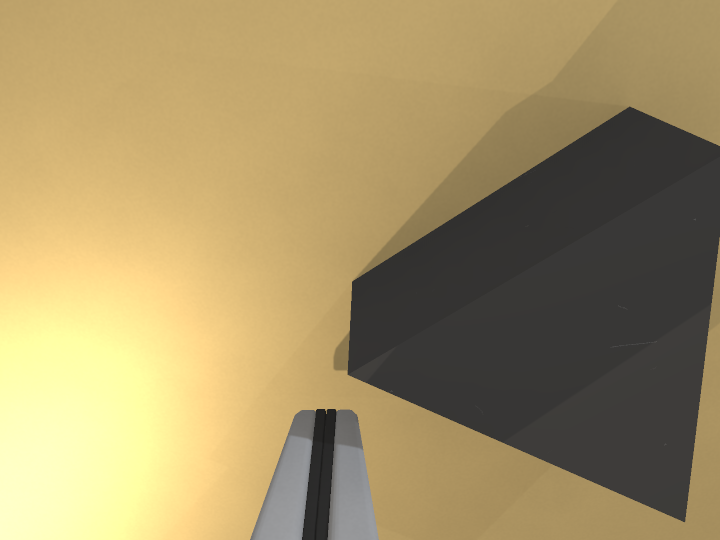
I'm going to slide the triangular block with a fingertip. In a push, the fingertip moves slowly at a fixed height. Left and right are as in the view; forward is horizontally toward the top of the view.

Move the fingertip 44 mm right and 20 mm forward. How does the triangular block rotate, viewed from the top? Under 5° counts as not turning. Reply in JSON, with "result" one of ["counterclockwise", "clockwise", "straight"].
{"result": "counterclockwise"}

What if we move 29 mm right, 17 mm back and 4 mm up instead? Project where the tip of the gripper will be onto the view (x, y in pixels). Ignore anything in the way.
(447, 487)

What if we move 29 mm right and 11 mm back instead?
(448, 455)

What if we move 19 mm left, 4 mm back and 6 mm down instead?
(248, 416)
